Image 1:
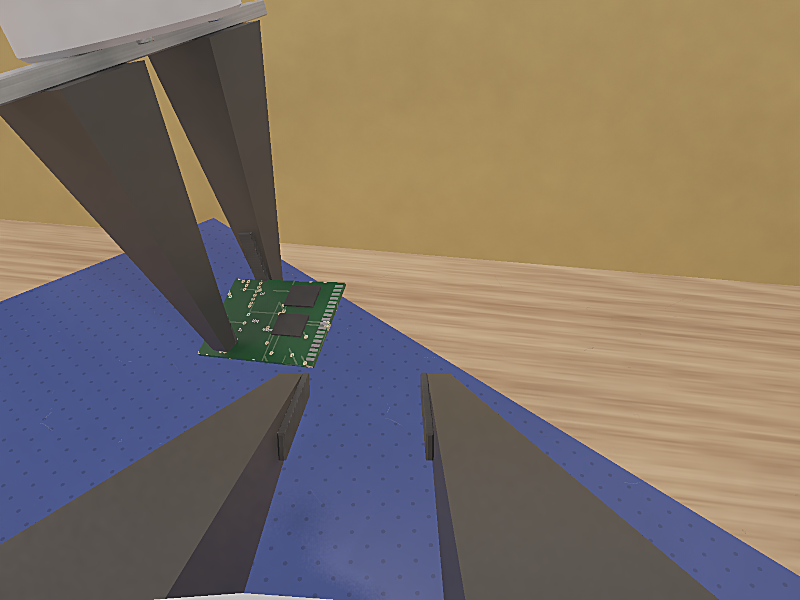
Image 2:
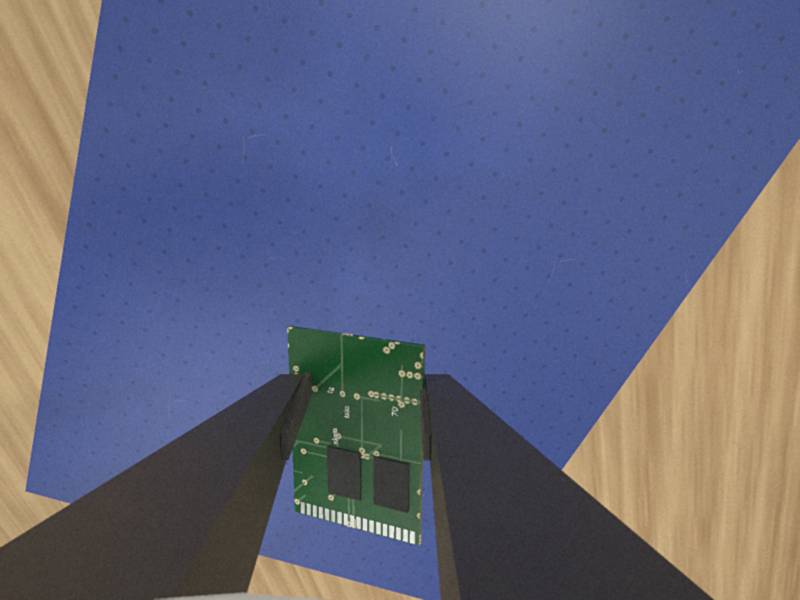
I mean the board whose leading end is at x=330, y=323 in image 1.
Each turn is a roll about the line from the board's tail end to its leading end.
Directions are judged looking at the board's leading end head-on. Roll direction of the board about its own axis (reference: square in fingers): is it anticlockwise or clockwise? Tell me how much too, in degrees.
22 deg anticlockwise

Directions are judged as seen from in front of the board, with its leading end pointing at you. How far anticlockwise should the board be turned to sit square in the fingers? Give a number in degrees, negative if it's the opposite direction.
-22

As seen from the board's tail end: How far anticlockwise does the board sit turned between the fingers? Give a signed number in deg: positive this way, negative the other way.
-22

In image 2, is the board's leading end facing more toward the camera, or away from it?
Away
